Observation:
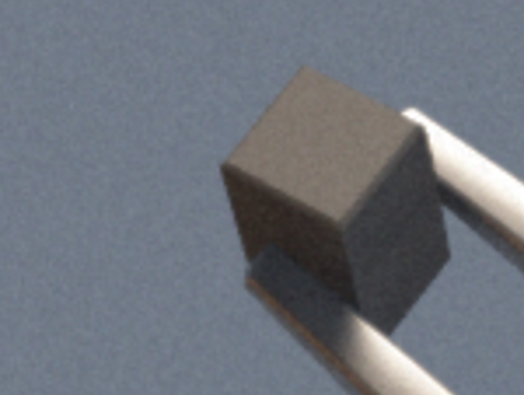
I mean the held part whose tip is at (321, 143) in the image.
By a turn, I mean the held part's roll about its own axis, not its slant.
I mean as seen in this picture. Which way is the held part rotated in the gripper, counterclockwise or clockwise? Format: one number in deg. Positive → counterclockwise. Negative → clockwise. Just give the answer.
7.3
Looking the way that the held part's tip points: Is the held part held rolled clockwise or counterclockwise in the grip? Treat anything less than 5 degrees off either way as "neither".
Clockwise
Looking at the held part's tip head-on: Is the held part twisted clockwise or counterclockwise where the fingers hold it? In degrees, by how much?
Counterclockwise, 7.3 degrees
